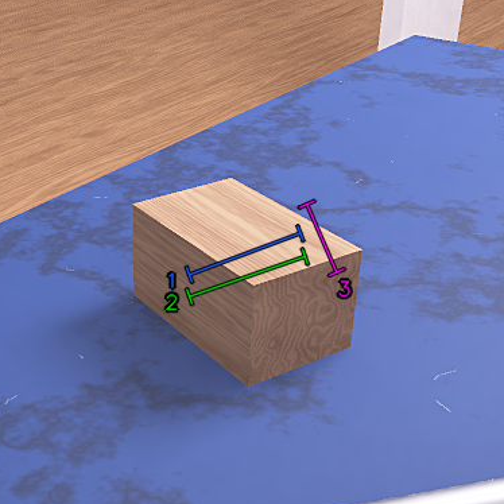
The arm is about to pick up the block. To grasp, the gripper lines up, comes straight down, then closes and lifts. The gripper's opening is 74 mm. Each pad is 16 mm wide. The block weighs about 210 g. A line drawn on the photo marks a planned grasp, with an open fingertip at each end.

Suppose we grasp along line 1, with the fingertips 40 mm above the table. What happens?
It's held firmly, and lifts cleanly.
